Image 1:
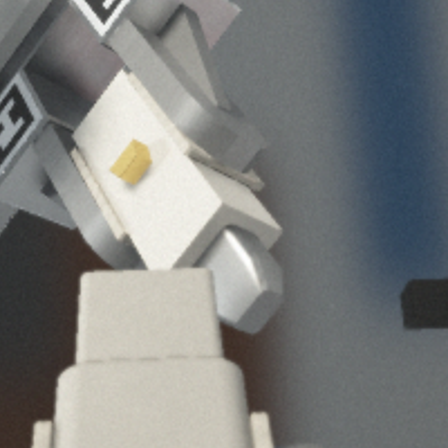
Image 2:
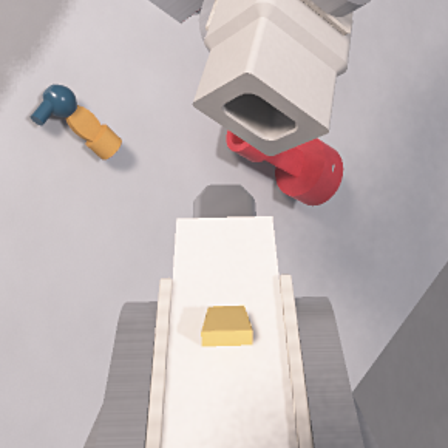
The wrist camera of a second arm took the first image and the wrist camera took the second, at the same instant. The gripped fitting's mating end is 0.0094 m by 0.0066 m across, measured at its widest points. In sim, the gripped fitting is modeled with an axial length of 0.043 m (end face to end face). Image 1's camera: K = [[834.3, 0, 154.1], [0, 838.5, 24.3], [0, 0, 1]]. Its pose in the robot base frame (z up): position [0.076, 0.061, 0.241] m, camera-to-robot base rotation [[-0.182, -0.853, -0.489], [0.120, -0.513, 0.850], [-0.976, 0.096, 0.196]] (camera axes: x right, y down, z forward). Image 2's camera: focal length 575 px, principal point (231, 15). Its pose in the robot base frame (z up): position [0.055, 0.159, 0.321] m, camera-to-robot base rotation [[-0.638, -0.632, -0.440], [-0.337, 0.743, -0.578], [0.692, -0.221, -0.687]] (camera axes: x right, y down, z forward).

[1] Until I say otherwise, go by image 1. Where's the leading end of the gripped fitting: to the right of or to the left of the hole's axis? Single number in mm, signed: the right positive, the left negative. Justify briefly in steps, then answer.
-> Tip at (260, 312), hole at (148, 325)
Gap along the axis ≈ 6.2 mm
Pushed straight in, it lands at (268, 356)
Its miss has a component of 115.3 px to the right
Scale that way ≈ 9.23 px/mm
Offset = 115.3 / 9.23 = 12.5 mm
Answer: 12.5

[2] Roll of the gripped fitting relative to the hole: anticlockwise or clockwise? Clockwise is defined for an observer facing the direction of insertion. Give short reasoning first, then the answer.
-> Across its tip, its midline runs from (244, 331) to (276, 292)
Matched to the hole, that would run from (259, 330) to (261, 293)
So it's rolled about 42° anticlockwise
Answer: Anticlockwise

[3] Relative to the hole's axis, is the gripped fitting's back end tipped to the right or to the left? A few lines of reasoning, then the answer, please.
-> Tip at (260, 312)
30 mm back along its center line: (158, 165)
If it were straight, that would be at (231, 151)
The difference has a component of 74.4 px to the left
At about 6.81 px/mm, that's 74.4 / 6.81 = 10.9 mm
Its back end leans asin(10.9 / 30) = 21° that way, so its tip points to the right
Answer: Left

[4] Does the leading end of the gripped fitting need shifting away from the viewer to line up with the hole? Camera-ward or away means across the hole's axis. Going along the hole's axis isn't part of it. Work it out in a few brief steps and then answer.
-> Image 1: tip at (260, 312), hole at (148, 325)
Image 2: tip at (224, 194), hole at (259, 117)
Let g be the gap along the axis, d the offset away from image 1's camera, and s the offset to the right in image 1
s ≈ 12.5 mm
In image 1 it looks 1.0 mm out along the axis: 0.76 g - 0.65 d + 0.06 s = 1.0
In image 2 it looks 12.8 mm out along the axis: 0.83 g + 0.35 d + 0.43 s = 12.8
Solving: g = 6.1 mm, d = 6.7 mm
Answer: No
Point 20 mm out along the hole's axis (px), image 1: (144, 198)
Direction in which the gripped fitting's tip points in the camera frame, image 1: [0.39, 0.43, -0.81]
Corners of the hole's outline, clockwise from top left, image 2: (219, 108), (250, 91), (300, 127), (268, 141)
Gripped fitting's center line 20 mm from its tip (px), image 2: (226, 315)
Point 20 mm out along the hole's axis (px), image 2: (228, 251)
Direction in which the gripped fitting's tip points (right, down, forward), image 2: [-0.03, -0.50, 0.86]
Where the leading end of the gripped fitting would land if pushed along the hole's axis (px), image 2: (232, 160)

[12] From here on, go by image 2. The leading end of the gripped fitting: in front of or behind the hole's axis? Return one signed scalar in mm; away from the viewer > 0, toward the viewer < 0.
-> 14.0

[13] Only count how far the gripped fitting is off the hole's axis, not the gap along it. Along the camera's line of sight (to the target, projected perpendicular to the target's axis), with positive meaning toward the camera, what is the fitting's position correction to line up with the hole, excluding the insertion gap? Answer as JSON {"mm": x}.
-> {"mm": 14.0}
